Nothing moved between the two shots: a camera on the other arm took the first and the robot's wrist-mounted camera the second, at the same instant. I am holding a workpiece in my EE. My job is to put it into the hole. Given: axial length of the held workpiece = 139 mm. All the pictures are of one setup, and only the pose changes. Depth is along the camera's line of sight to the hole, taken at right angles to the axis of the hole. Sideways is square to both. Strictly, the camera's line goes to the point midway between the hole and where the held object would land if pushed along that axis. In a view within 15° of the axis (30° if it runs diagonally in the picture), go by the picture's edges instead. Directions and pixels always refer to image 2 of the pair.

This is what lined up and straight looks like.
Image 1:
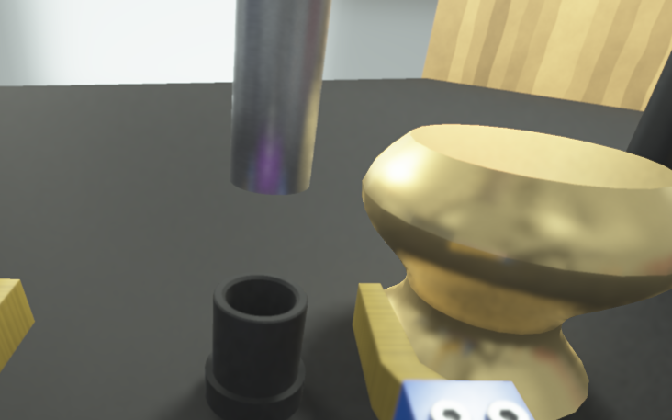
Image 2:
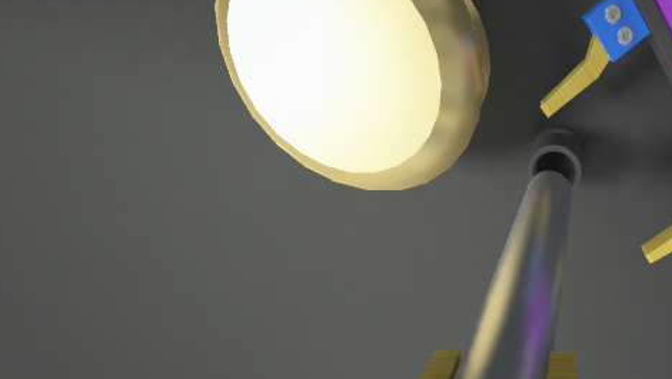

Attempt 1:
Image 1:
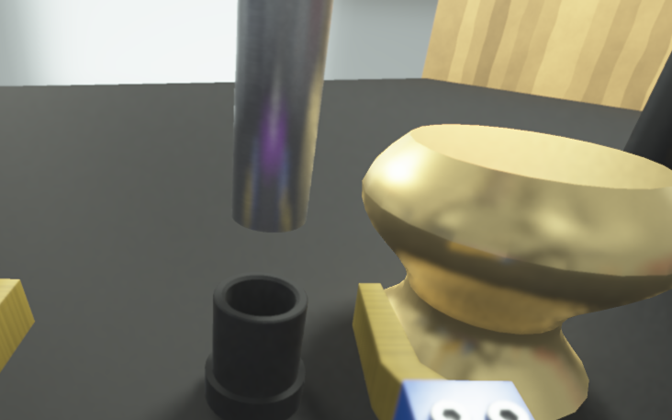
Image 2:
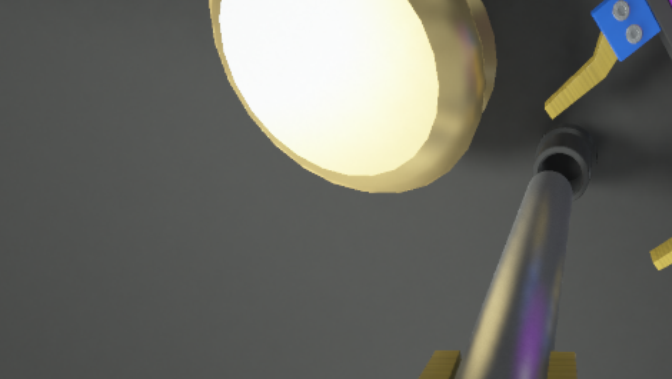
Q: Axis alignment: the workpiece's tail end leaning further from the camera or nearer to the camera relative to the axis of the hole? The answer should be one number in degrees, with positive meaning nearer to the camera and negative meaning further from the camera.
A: 2

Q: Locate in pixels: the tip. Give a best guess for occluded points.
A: (549, 194)

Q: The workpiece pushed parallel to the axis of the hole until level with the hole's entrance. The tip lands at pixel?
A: (555, 177)

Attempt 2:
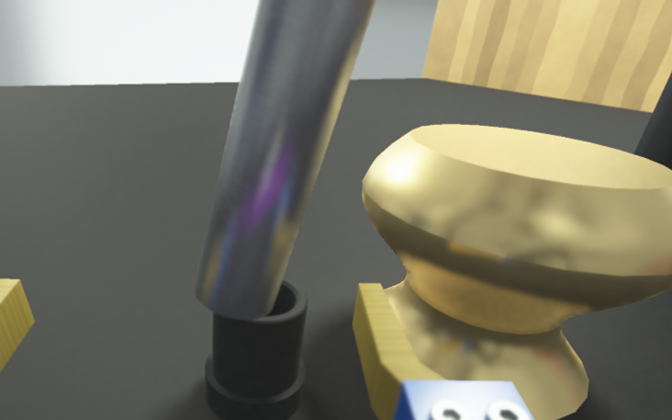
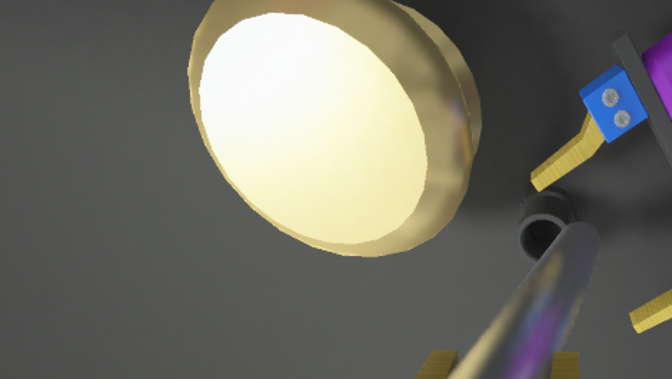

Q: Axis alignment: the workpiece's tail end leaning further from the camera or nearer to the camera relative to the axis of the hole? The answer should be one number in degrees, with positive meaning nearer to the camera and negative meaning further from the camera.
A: 9

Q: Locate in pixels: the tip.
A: (580, 243)

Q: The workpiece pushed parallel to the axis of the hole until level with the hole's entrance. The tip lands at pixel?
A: (580, 235)

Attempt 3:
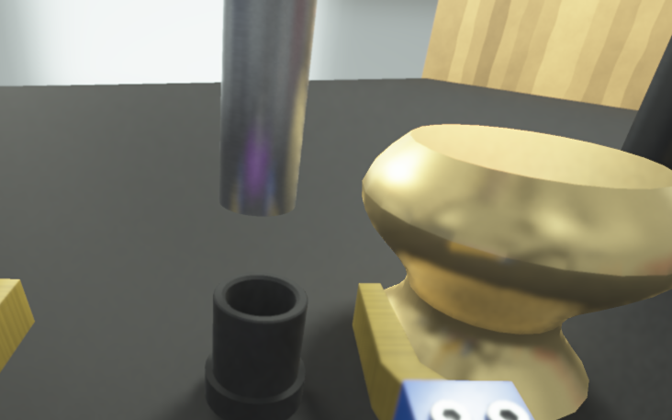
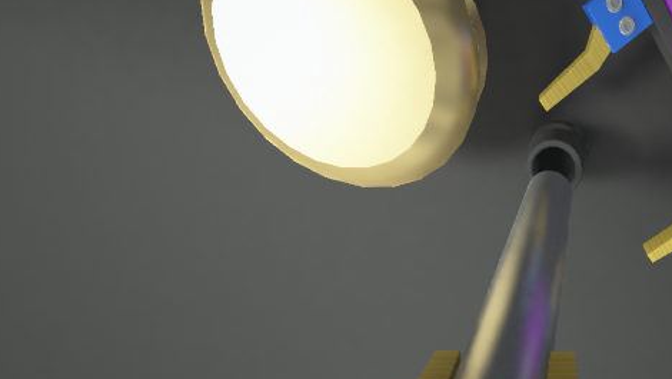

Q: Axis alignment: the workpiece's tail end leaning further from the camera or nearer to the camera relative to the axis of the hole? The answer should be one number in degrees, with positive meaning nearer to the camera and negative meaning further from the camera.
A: 0

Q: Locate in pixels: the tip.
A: (549, 194)

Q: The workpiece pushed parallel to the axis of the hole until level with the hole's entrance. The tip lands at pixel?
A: (554, 177)
